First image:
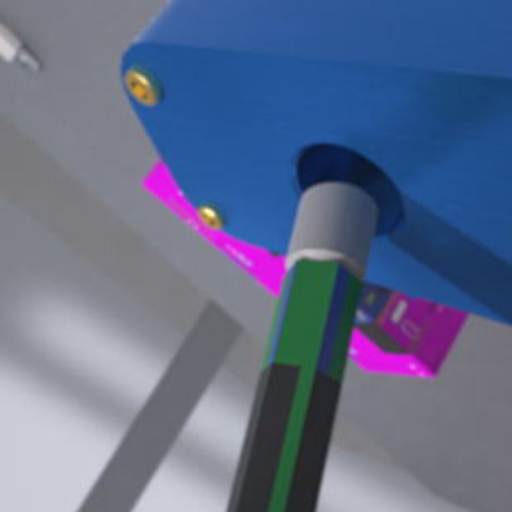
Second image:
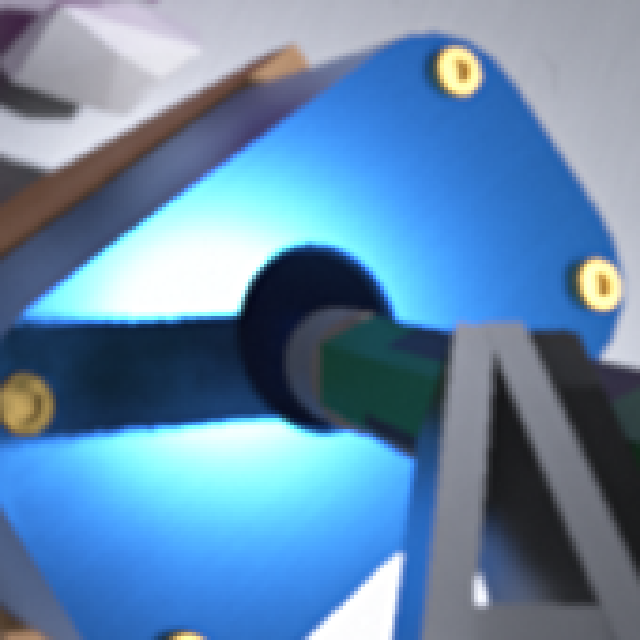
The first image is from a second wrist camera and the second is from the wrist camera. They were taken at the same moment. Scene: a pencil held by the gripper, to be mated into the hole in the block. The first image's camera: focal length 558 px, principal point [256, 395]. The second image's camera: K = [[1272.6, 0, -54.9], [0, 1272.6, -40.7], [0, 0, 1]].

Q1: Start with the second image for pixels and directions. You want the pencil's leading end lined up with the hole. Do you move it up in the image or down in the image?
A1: Up
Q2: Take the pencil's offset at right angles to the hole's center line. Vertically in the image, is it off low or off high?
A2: Low
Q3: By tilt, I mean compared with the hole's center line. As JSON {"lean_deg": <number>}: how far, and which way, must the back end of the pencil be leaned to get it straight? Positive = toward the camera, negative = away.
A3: {"lean_deg": -18}
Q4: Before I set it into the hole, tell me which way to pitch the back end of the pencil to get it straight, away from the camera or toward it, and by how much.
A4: Away from the camera by 18°
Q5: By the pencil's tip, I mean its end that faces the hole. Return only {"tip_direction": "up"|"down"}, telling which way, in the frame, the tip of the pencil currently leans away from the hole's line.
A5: {"tip_direction": "up"}
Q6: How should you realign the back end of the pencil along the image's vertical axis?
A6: Tilt it up
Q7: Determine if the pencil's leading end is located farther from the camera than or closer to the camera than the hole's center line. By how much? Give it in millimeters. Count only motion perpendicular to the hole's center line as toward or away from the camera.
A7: 0.4 mm farther
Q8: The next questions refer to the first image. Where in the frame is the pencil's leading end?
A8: [340, 201]
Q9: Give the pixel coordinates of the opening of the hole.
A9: [345, 197]
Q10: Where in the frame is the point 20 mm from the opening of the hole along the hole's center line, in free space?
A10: [256, 329]
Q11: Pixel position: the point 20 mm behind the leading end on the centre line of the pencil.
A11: [303, 362]
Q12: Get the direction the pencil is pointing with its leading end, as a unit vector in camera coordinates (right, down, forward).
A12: [0.23, -0.94, 0.25]
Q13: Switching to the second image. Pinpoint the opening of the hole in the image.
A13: [318, 337]
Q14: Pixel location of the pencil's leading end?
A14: [338, 364]
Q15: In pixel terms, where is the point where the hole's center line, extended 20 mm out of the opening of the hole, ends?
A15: [476, 343]
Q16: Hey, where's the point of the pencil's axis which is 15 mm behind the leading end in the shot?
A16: [393, 384]
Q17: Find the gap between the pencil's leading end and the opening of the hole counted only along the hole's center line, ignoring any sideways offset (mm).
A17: 2.2
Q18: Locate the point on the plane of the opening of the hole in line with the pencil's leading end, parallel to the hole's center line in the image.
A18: [323, 363]
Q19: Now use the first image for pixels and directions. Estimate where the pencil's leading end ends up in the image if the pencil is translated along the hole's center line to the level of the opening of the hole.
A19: [349, 187]
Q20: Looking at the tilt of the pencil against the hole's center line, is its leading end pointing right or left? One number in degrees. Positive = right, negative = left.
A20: -18
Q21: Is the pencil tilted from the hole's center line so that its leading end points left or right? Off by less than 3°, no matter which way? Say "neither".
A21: Left
